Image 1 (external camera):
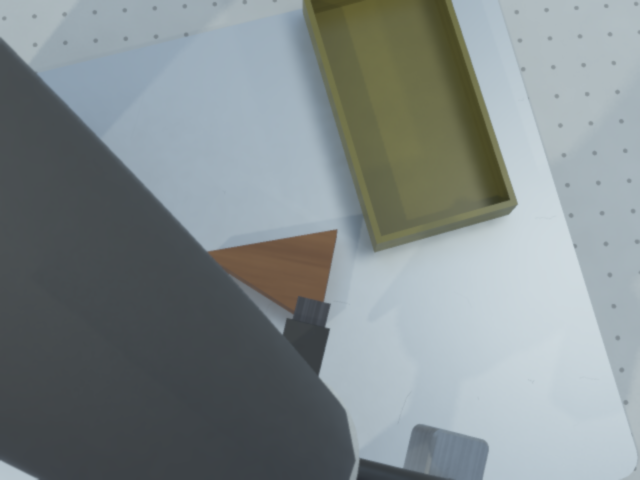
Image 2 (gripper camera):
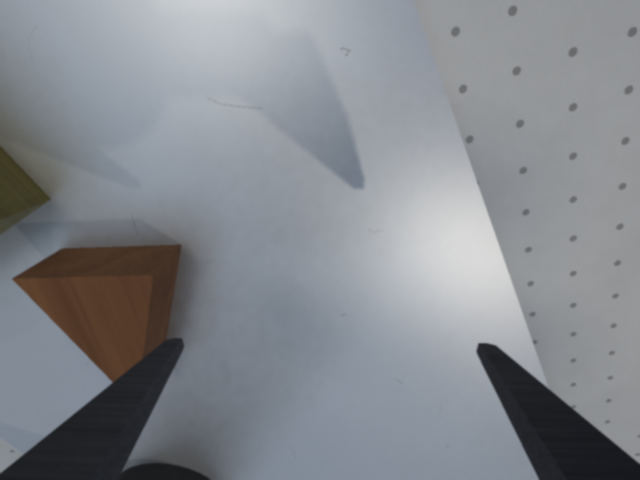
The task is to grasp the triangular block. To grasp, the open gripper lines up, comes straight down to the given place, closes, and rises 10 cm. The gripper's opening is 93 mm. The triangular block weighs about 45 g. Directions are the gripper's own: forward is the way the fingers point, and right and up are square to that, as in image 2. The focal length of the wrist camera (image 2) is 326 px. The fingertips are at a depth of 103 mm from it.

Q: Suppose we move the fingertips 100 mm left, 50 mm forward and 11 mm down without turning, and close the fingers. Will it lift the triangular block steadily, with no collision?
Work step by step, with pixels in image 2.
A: Open fingertips: (24, 282) and (215, 285)
Their height above the table: 17 mm
Way in: clear.
The fingers overlap it by 12 mm from their tips.
Width at the pads: 55 mm
Once gripped, the pads press on it about 20° from head-on.
Weight: about 45 g
Center of mass: (121, 307), 16 mm horizontally from the middle of where it's gripped
The pads can hold that.
Answer: Yes

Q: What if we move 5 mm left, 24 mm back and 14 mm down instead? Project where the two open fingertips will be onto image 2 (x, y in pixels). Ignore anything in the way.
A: (137, 442) and (482, 451)

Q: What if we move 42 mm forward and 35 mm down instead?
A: (232, 336) and (426, 339)

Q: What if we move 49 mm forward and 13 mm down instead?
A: (230, 290) and (428, 292)

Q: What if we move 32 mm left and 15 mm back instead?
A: (49, 379) and (381, 385)
